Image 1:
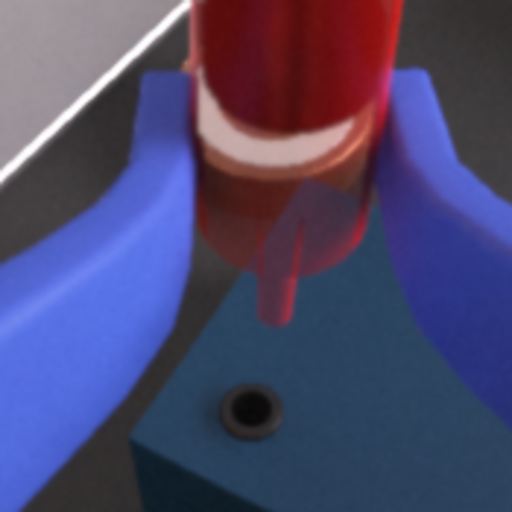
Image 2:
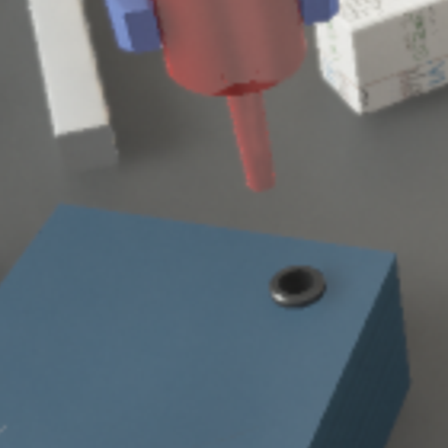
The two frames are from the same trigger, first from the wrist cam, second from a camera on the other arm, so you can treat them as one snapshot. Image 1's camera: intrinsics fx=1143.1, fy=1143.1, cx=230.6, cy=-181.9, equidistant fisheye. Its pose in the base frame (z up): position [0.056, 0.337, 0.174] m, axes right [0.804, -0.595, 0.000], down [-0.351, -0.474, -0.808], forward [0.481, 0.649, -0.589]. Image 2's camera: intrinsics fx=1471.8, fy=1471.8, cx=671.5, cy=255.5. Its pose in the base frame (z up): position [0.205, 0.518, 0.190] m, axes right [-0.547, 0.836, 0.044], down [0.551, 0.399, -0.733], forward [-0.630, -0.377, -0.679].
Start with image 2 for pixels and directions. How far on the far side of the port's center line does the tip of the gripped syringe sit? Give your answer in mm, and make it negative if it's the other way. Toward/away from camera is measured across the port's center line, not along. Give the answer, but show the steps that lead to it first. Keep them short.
Image 2: lower end at (262, 182), port at (296, 281)
Image 1: lower end at (274, 313), port at (251, 408)
Let g be the gap along the axis, d the offset away from image 2's camera, and s the offset to the right in image 2
s ≈ -2.2 mm
In image 2 it looks 14.6 mm out along the axis: 0.73 g + 0.68 d = 14.6
In image 1 it looks 11.5 mm out along the axis: 0.41 g - 0.91 d = 11.5
Solving: g = 22.4 mm, d = -2.6 mm
Final answer: -2.6
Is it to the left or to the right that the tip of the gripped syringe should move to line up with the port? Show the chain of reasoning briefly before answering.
Lower end at (262, 182), port at (296, 281)
Gap along the axis ≈ 22.3 mm
Pushed straight in, it lands at (283, 295)
Its miss has a component of 15.3 px to the left
Scale that way ≈ 6.8 px/mm
Offset = 15.3 / 6.8 = 2.2 mm
Final answer: right
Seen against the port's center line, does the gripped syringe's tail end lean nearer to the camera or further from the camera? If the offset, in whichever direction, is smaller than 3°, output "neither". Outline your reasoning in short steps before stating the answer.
If it were straight, the gripped syringe would be seen about 51° from end-on
It's seen about 50° from end-on
Its tail end leans 51 - 50 = 1° nearer to the camera, so its lower end points further from the camera
Final answer: neither
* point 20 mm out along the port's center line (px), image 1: (253, 340)
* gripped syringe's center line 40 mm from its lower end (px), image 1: (289, 91)
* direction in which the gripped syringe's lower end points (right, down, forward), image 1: [-0.01, 0.82, 0.57]
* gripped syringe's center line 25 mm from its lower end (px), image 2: (233, 36)
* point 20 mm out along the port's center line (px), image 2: (278, 181)
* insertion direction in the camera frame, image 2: [-0.04, 0.73, 0.68]
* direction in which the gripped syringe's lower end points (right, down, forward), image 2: [-0.04, 0.72, 0.69]
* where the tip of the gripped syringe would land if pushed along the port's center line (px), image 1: (269, 392)
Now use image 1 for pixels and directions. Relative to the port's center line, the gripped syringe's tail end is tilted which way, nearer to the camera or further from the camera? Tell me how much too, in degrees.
further, 1°
